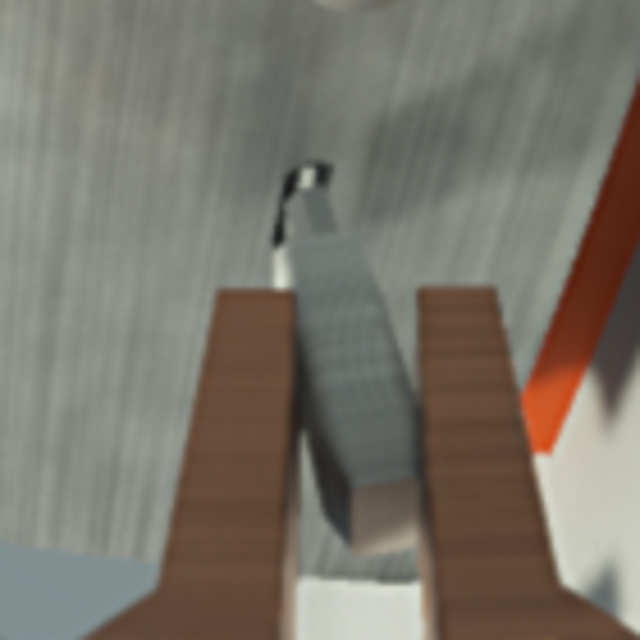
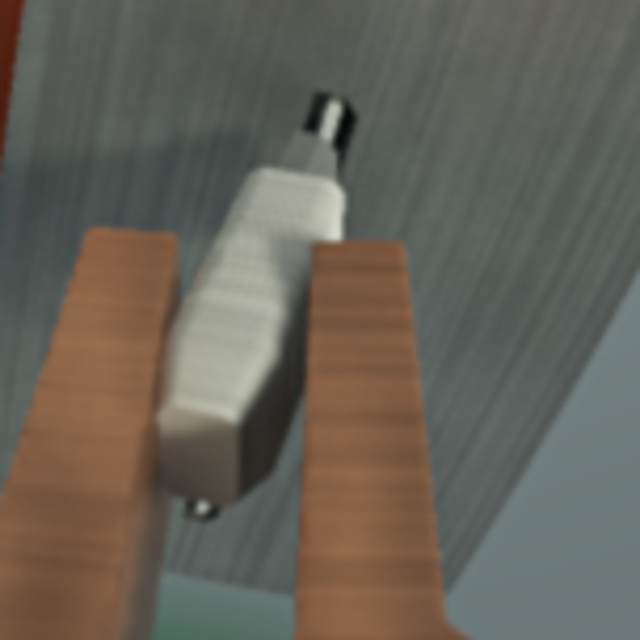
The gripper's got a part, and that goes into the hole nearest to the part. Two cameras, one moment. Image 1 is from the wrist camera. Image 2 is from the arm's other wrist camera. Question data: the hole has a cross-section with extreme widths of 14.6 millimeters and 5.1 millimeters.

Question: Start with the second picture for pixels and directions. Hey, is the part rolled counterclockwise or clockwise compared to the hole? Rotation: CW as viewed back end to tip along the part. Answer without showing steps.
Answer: Counterclockwise
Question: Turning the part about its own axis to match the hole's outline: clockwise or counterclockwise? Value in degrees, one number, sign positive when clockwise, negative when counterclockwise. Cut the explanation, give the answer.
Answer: 12
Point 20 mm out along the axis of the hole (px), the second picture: [307, 277]
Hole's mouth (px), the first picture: [300, 212]
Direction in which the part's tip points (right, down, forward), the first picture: [-0.19, -0.54, 0.82]
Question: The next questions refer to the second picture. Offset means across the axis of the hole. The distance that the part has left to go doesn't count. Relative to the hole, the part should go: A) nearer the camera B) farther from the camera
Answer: A
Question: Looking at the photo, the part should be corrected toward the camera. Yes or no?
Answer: Yes
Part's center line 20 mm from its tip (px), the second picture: [264, 307]
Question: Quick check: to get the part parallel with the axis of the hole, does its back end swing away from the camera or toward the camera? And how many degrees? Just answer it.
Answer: Away, 5°
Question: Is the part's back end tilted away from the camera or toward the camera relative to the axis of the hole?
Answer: Toward
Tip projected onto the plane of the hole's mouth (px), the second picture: [319, 155]
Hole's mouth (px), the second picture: [323, 147]
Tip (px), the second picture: [315, 187]
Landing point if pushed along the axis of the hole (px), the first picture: [303, 204]
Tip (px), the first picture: [305, 232]
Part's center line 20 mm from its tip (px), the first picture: [341, 363]
